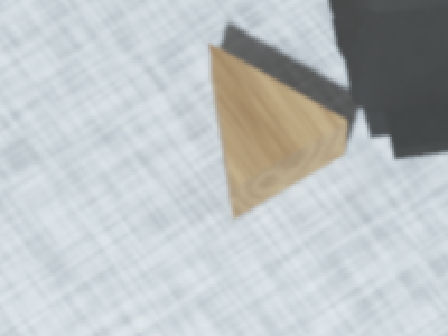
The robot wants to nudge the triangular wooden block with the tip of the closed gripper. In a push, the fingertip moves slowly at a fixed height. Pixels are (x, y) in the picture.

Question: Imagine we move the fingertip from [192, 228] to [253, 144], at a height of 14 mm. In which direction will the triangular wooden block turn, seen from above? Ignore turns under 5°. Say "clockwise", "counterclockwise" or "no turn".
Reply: counterclockwise
